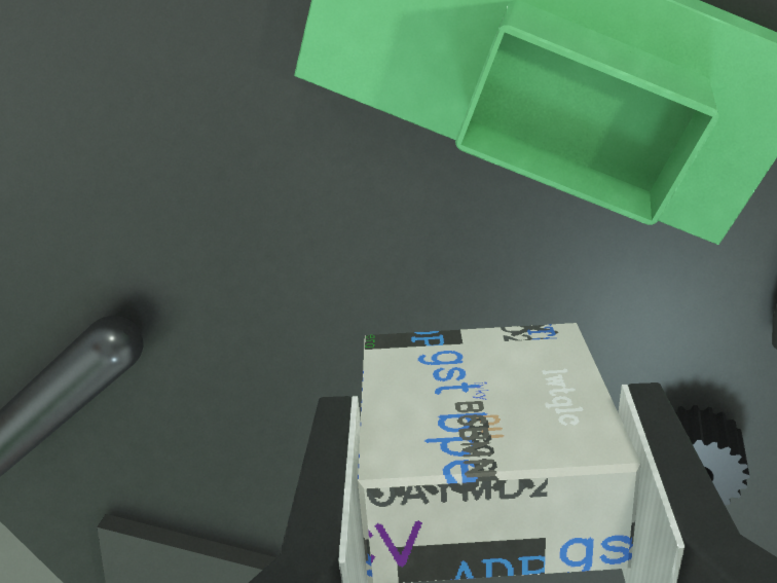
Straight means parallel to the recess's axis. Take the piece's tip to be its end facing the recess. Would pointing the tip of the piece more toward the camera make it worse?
No

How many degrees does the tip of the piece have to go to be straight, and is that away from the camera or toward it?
10.2°, toward the camera

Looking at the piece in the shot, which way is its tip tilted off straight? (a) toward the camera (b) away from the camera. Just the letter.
b

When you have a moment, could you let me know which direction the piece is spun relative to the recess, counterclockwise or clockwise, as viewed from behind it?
Counterclockwise

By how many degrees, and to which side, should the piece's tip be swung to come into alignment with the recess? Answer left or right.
12.4 degrees, right

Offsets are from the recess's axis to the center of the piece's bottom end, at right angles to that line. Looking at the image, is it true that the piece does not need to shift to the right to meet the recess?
No

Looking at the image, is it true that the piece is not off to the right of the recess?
Yes

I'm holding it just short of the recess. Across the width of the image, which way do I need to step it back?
To the right.

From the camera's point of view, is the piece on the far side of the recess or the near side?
The far side

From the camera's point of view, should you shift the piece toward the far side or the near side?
The near side
